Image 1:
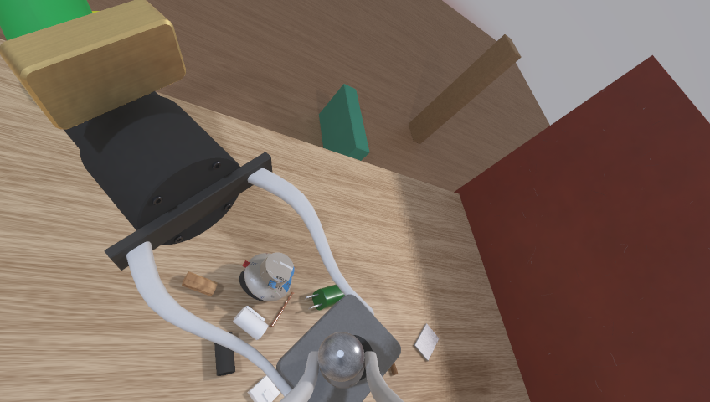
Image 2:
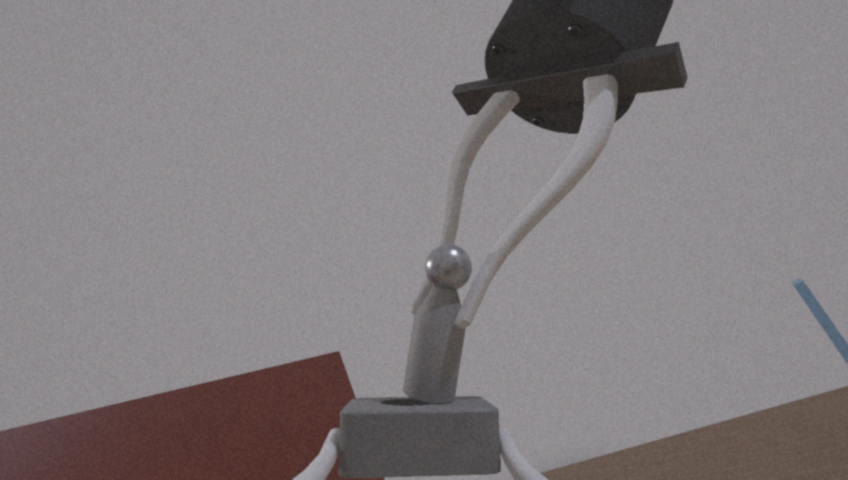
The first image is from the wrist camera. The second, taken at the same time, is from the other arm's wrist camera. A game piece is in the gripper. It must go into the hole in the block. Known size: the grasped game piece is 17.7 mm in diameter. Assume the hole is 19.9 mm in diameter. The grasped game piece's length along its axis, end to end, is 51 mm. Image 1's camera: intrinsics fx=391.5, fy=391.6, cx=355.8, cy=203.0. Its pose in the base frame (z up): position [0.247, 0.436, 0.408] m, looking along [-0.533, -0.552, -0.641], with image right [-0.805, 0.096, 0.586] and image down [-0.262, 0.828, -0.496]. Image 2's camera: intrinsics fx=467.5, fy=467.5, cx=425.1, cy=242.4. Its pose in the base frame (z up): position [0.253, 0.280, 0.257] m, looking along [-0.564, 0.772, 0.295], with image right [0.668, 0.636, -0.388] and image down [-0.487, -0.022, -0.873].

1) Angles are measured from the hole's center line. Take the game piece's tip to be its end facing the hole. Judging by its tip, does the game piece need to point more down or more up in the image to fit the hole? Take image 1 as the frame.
up

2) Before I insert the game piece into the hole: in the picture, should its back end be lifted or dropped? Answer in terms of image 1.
Dropped

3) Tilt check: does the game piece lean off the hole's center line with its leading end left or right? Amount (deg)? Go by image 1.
15° right

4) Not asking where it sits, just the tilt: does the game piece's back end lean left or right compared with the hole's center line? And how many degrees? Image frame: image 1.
15° left

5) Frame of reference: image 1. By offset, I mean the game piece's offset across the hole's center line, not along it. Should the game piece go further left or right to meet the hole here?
right

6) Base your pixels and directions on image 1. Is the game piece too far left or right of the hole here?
left

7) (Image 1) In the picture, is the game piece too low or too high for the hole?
It's too low in the picture.
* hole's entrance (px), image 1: (352, 357)
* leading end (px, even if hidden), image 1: (343, 366)
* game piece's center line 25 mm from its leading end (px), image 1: (342, 361)
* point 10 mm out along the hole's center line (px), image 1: (359, 356)
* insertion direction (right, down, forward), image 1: [-0.27, 0.40, 0.87]
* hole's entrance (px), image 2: (410, 401)
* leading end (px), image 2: (428, 394)
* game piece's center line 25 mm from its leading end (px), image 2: (440, 320)
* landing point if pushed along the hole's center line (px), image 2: (428, 401)
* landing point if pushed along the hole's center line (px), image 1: (342, 366)
